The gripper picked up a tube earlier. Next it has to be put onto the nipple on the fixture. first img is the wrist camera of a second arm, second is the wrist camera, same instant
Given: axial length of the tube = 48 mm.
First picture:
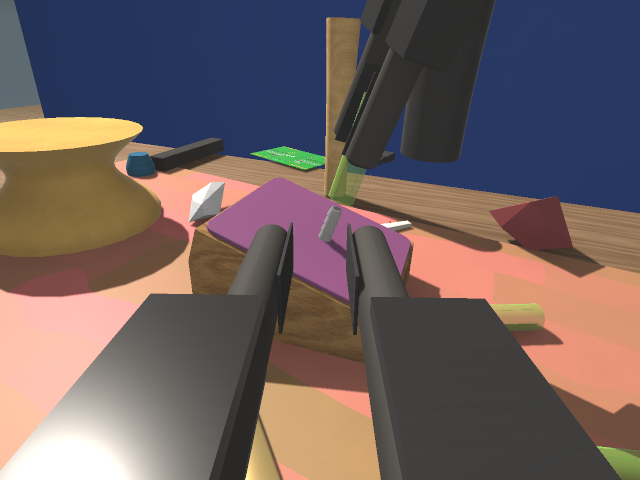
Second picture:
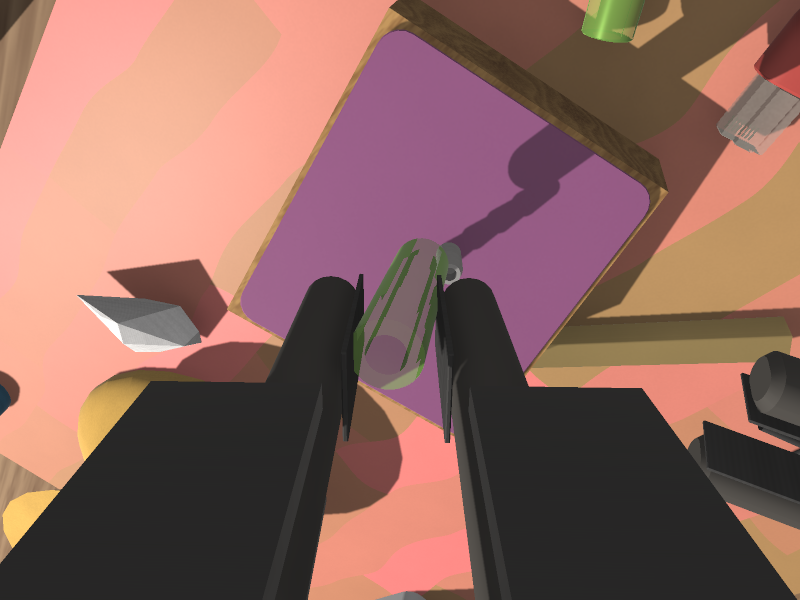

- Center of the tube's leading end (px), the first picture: (340, 199)
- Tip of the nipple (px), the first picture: (336, 208)
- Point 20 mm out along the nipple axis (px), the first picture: (352, 169)
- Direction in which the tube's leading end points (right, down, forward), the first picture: [-0.30, 0.85, 0.43]
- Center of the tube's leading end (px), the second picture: (421, 263)
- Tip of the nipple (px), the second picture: (449, 274)
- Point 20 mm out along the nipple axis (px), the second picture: (451, 305)
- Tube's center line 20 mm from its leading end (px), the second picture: (410, 294)
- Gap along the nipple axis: 1.8 mm
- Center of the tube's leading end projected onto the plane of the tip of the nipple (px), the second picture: (422, 261)
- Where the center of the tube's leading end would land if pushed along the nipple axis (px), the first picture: (339, 202)
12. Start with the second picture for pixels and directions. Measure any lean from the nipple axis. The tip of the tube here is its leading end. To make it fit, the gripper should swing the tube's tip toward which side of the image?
Left
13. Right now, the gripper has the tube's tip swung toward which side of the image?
Right
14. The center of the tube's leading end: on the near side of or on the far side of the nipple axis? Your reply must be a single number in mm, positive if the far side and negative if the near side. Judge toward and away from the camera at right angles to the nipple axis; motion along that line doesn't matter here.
-3.0
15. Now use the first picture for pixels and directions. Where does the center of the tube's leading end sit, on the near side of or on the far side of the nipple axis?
Far side
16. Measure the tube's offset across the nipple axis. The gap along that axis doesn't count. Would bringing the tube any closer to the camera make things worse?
No
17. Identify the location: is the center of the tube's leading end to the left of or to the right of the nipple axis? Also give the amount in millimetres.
0.2 mm right
